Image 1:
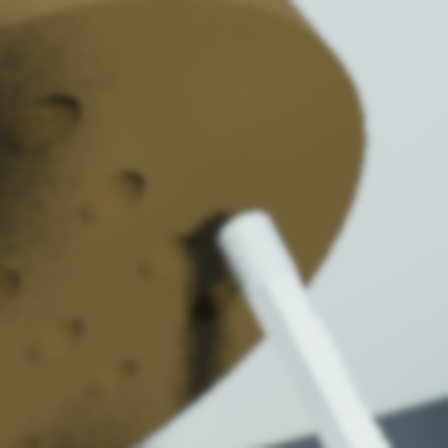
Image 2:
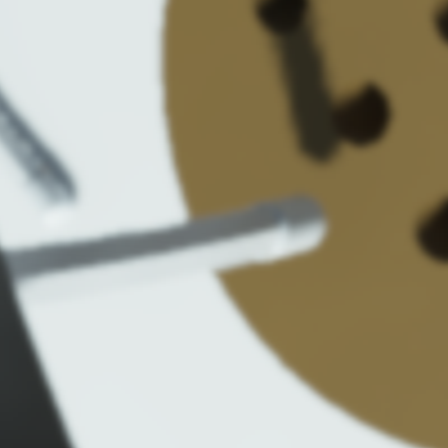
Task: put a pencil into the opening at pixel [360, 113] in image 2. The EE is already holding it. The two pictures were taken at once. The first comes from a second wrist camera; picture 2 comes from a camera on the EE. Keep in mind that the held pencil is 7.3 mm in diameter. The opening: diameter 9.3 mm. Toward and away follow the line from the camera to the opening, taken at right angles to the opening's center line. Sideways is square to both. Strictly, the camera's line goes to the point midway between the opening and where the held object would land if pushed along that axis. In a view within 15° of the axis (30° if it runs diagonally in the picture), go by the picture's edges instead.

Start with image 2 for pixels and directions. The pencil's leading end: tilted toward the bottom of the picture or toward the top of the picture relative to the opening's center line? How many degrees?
4 deg down
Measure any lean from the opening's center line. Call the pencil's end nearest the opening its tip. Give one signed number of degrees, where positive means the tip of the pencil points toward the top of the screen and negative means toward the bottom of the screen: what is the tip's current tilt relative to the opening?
-4
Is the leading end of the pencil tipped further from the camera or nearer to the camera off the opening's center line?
Further
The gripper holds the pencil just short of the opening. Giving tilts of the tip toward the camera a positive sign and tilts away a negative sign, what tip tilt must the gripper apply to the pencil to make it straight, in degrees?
+6°
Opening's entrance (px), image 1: (167, 256)
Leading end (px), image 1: (240, 225)
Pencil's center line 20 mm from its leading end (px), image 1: (305, 350)
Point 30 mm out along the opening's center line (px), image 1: (277, 421)
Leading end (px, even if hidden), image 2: (304, 220)
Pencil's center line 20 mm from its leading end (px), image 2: (210, 242)
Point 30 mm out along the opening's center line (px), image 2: (209, 155)
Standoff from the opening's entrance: 0.75 cm
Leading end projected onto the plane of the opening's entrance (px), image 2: (338, 208)
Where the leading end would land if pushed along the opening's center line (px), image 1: (213, 186)
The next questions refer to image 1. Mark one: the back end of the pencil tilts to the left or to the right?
left
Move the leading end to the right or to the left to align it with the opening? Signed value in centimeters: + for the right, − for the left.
-1.05
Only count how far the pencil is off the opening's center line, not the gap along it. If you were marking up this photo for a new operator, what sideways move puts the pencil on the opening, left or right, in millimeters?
Left, 10.5 mm
